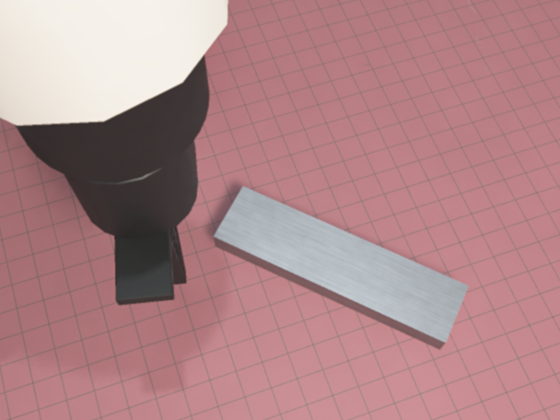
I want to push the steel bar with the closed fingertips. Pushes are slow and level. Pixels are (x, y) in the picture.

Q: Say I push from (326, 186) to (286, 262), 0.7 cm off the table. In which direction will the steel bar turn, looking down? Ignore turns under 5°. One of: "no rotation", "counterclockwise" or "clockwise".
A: counterclockwise

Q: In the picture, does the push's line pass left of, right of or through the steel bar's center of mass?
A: Left of it

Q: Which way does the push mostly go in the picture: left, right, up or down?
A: down
